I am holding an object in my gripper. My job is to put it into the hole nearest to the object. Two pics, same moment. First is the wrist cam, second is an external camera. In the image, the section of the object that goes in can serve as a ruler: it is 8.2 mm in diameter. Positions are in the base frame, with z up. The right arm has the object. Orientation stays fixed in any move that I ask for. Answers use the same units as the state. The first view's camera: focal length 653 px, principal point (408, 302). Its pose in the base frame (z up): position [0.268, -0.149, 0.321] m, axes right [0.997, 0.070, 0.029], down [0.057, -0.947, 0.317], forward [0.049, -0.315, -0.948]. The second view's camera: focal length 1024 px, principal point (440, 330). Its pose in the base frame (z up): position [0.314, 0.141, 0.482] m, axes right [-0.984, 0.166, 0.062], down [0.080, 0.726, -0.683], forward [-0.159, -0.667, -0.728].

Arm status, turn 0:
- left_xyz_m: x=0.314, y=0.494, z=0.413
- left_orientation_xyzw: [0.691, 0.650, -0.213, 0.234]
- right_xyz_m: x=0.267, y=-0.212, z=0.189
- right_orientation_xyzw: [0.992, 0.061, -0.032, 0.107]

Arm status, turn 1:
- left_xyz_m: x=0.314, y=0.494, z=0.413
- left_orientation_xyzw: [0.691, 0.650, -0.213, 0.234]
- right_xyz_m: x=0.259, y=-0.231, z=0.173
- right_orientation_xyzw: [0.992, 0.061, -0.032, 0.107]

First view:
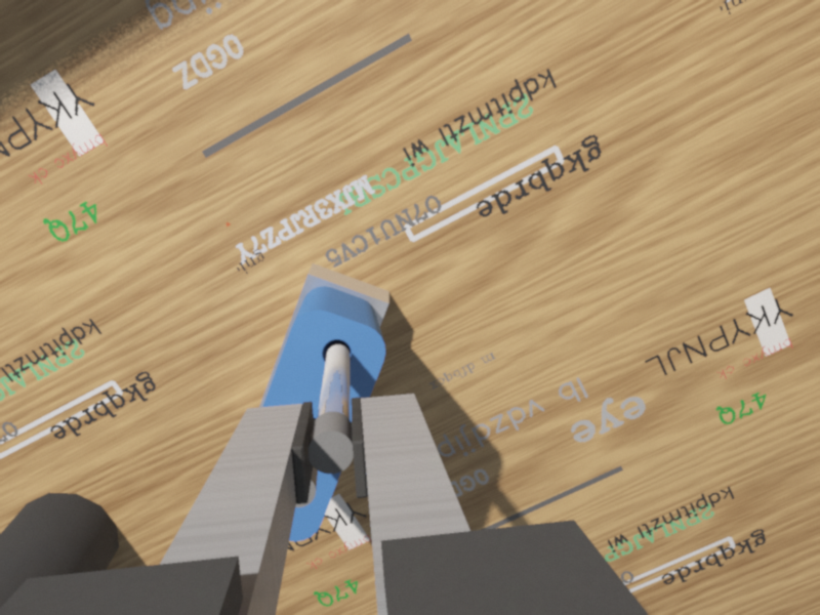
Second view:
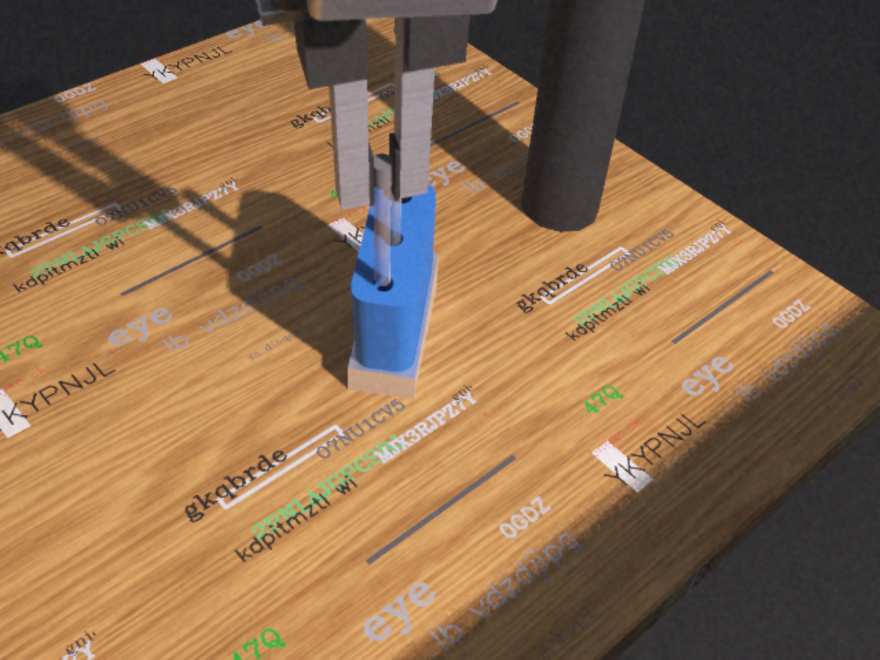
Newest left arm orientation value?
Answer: [0.691, 0.650, -0.213, 0.234]
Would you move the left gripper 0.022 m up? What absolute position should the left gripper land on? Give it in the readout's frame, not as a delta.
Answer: x=0.314, y=0.494, z=0.435
